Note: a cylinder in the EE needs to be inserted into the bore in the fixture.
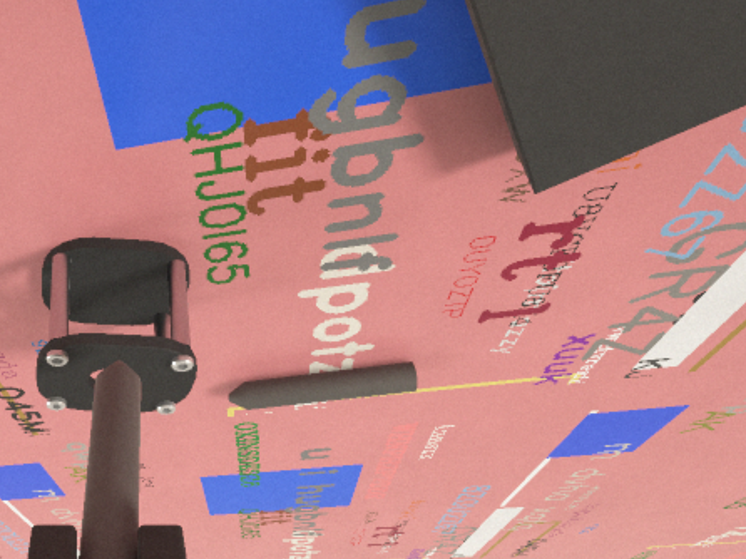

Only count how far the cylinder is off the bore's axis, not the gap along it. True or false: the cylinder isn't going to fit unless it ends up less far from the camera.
False
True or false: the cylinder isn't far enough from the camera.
True
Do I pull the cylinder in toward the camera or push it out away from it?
Push it out away from the camera, 19 mm.
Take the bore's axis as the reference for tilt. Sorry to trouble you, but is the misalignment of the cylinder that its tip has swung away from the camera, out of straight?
Yes
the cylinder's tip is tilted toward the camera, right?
no
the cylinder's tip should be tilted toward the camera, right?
yes
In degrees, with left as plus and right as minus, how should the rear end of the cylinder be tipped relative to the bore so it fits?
-3°
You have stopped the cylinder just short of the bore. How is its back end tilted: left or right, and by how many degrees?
Left, 3°
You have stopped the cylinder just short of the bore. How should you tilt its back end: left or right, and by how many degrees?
Right, 3°
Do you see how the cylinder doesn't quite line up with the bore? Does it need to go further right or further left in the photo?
It needs to go further left.
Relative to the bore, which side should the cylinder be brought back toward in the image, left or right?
Left
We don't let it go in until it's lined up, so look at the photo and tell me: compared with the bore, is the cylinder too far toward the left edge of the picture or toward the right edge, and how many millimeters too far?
Toward the right edge, 2 mm
